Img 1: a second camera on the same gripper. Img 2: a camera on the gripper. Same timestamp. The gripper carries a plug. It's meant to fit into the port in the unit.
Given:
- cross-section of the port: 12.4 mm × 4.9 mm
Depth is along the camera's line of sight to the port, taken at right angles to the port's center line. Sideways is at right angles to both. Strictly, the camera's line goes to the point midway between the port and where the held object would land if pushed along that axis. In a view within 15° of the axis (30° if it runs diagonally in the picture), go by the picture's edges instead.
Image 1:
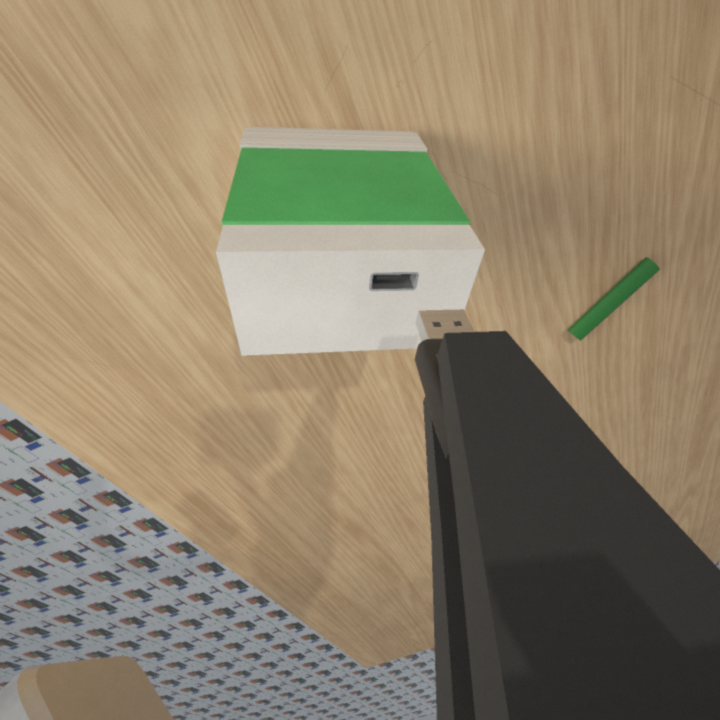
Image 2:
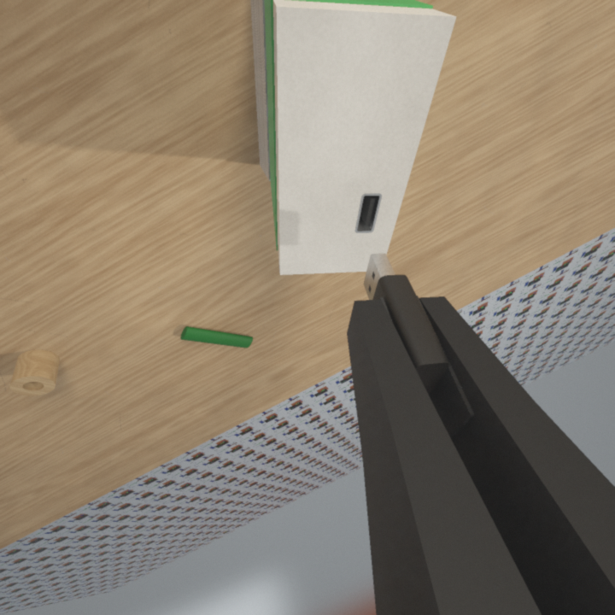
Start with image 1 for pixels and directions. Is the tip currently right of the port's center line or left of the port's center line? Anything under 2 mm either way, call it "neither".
right

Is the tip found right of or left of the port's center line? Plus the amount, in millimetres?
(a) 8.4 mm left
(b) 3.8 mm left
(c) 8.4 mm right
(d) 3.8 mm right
c

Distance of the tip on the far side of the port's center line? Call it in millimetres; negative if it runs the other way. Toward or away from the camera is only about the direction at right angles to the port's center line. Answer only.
3.9

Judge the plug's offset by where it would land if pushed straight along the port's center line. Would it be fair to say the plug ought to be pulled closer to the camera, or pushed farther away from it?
pulled

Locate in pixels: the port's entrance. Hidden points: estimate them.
[393, 281]

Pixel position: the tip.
[439, 316]

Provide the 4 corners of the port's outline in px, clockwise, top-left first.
[372, 274], [416, 273], [413, 288], [371, 289]

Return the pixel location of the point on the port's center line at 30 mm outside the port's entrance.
[416, 360]

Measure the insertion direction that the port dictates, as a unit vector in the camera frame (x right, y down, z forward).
[-0.11, -0.73, 0.67]

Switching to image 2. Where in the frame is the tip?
[373, 268]

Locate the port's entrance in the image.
[367, 214]

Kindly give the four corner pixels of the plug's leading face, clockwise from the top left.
[370, 253], [385, 252], [376, 283], [362, 283]

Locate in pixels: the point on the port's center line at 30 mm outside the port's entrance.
[397, 280]

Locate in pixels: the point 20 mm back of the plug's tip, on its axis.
[394, 320]

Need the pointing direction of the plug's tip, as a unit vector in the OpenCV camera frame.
[-0.13, -0.74, 0.66]

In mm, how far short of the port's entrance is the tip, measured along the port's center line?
15.0 mm

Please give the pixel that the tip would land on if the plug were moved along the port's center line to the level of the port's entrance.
[362, 239]

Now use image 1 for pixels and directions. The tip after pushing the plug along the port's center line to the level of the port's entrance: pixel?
[425, 281]
